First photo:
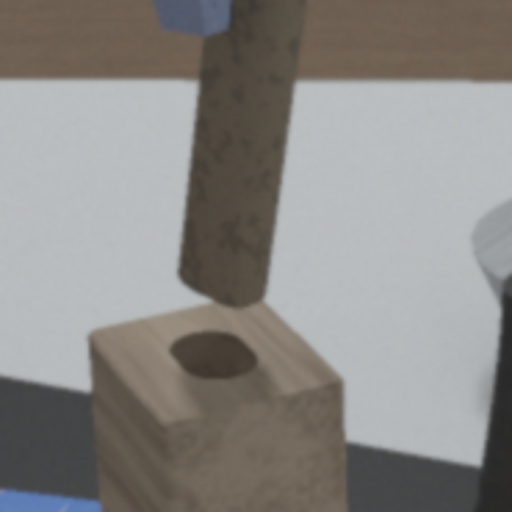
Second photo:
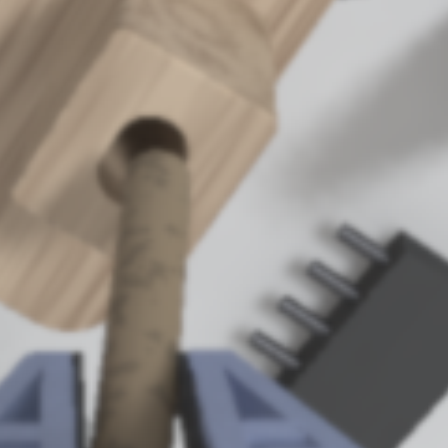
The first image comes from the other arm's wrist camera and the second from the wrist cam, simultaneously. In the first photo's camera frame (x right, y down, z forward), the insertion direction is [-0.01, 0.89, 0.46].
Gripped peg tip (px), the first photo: (221, 287)
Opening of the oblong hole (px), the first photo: (213, 354)
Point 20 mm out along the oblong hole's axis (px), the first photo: (205, 184)
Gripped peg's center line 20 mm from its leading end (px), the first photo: (241, 124)
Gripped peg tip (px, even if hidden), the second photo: (158, 188)
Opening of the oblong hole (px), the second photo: (142, 162)
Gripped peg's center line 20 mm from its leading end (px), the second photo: (146, 307)
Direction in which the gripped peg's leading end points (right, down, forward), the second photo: [0.13, -0.51, 0.85]
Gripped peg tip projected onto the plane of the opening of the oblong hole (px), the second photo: (160, 162)
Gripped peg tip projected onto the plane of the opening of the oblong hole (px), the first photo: (224, 347)

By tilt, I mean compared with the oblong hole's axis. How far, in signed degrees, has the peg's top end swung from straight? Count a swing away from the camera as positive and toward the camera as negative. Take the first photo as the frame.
-7°

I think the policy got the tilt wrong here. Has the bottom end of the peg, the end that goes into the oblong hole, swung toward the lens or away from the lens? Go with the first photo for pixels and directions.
away

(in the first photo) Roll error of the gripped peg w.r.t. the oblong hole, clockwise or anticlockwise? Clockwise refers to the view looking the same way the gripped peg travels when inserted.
Anticlockwise

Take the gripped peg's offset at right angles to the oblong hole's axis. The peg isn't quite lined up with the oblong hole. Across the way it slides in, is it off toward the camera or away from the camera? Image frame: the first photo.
away

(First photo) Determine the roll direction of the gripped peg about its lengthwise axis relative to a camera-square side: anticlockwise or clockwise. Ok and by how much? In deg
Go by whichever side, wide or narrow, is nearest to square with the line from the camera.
32° clockwise

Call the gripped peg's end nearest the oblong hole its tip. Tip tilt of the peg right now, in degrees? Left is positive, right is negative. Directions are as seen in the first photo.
+8°

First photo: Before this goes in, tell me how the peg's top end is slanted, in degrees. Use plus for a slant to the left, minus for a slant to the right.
-8°

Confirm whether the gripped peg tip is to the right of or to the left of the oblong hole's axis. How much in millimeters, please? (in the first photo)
1 mm right

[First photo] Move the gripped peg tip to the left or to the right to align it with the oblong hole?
Left

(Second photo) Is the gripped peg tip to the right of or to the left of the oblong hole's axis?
Right
